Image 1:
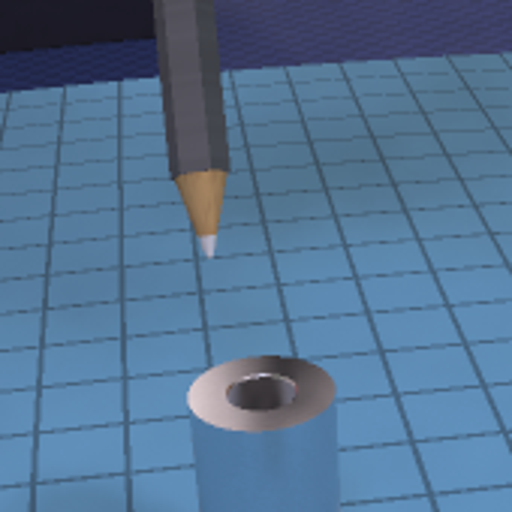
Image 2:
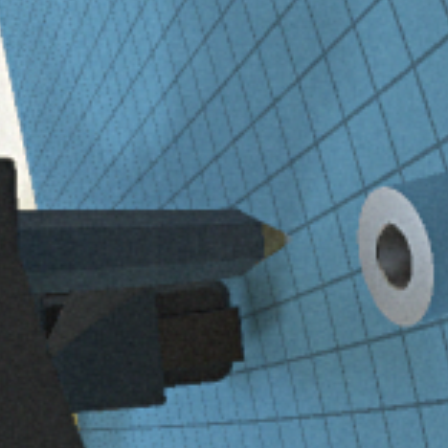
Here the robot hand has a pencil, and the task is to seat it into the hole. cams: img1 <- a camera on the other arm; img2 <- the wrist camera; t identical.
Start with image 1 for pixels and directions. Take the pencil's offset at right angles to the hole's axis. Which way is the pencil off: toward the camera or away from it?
Away from the camera, 7 mm.
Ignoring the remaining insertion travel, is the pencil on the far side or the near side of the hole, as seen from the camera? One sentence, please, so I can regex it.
It is on the far side.
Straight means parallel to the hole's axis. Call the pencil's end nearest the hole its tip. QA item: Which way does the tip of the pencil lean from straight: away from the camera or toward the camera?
The tip leans 32° toward the camera.
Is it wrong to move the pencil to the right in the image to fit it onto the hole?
No
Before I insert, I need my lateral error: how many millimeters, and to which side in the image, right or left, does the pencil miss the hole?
7 mm, left
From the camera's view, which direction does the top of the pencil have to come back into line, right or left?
Right
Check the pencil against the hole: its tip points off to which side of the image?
Right
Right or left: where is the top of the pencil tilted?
left
